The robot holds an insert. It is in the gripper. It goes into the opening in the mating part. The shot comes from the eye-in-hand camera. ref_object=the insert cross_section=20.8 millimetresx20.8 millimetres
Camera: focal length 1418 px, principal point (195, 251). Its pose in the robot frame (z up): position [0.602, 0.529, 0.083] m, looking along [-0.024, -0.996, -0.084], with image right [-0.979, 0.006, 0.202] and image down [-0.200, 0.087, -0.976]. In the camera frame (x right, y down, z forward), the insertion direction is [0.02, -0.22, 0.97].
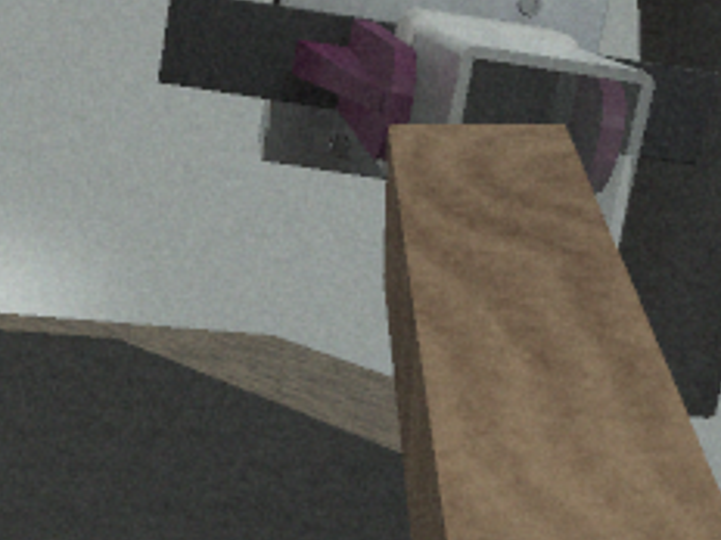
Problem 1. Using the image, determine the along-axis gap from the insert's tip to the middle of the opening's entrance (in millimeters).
26.1 mm

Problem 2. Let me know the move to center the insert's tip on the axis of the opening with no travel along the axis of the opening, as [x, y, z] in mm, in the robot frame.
[-13.6, 0.6, 4.2]

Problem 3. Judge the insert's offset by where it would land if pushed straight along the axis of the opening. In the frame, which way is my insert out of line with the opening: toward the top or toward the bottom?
bottom

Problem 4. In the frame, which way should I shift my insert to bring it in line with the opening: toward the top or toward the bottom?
top

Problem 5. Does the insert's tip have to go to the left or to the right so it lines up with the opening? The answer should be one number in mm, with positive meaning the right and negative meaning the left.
14.1

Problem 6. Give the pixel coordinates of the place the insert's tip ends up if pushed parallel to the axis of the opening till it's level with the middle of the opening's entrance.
(439, 163)

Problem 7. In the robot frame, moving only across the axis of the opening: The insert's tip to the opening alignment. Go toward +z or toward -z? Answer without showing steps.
+z

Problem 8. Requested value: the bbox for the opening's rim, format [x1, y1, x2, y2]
[441, 57, 642, 247]

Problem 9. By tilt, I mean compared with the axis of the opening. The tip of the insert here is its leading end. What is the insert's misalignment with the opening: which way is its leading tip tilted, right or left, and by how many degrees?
Right, 2 degrees

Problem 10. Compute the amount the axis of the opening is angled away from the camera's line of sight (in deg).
15°

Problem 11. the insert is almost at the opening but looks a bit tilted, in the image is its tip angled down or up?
its tip is angled up.

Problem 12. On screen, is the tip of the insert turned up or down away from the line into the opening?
up

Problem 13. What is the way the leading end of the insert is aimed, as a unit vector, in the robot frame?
[0.01, -0.92, 0.40]

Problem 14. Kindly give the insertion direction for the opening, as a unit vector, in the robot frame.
[0.00, -0.99, 0.14]

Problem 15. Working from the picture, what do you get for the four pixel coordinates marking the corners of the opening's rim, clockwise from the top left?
(473, 57), (642, 83), (605, 247), (441, 222)

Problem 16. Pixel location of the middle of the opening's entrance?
(540, 154)

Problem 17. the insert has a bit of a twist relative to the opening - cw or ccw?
ccw

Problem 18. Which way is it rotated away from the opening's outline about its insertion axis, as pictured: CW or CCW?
CCW

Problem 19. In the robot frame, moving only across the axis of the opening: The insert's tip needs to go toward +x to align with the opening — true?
No

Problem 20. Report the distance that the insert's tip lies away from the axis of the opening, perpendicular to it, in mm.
14.2 mm
